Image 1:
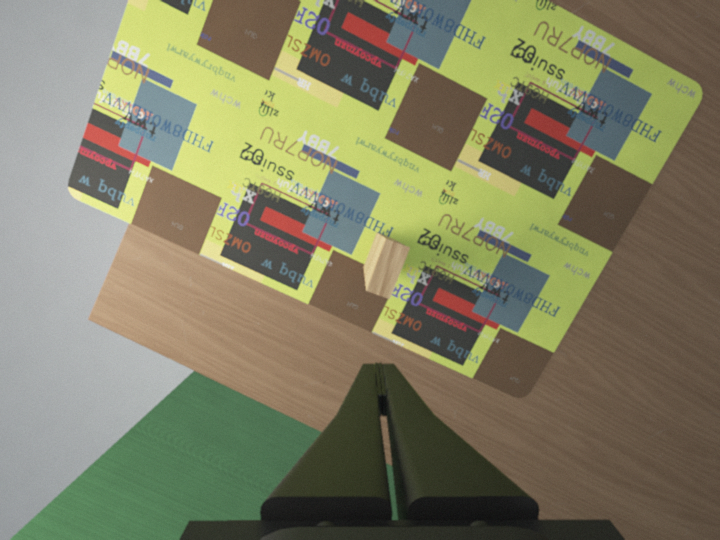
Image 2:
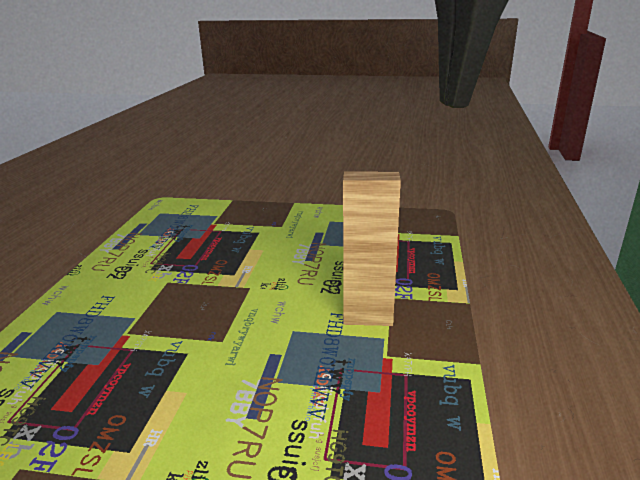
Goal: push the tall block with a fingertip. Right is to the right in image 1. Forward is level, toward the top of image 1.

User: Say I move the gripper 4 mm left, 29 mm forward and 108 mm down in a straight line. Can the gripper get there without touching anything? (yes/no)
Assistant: no
